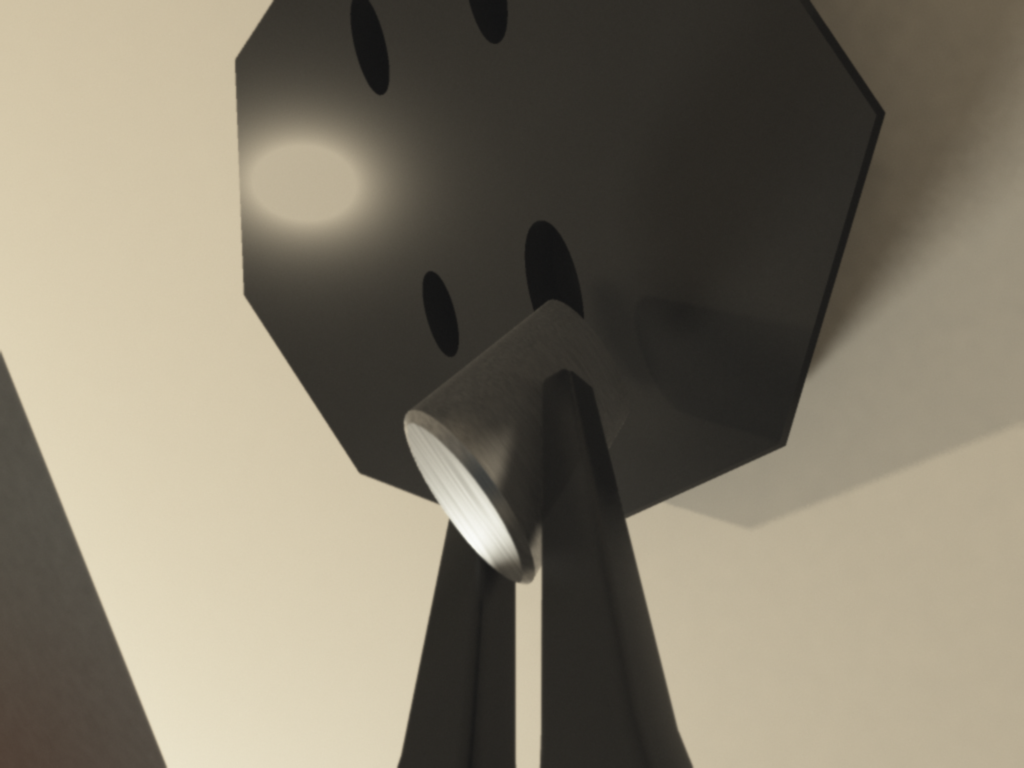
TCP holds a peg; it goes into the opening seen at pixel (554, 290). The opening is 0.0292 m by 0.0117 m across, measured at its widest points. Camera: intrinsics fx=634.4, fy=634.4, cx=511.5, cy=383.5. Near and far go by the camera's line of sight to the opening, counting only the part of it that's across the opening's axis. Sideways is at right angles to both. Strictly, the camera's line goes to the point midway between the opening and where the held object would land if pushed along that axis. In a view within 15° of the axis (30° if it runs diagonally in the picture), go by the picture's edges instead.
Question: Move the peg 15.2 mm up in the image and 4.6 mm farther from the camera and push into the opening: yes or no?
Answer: No. Swing the peg's rear end 7 deg up in the image, pivoting on its tip. Twist it 19 deg clockwise, as seen from its rear end. Then make that move, and guide it straight in.
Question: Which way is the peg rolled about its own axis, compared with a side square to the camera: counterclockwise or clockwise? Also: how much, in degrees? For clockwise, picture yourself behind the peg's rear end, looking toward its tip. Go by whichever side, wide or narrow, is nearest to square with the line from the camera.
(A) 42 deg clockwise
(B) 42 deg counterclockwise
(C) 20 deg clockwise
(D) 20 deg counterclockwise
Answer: C
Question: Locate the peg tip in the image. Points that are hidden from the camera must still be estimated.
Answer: (588, 358)
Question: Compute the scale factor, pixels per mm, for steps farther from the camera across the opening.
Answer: 4.4
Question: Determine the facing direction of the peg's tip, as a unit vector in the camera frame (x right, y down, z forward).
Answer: [0.40, -0.39, 0.83]
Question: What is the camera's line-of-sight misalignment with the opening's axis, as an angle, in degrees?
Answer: 24 deg
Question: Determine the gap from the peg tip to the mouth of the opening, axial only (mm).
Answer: 10.6 mm
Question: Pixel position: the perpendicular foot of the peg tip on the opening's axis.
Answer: (532, 298)
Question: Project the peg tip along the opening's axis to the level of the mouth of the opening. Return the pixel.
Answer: (606, 346)
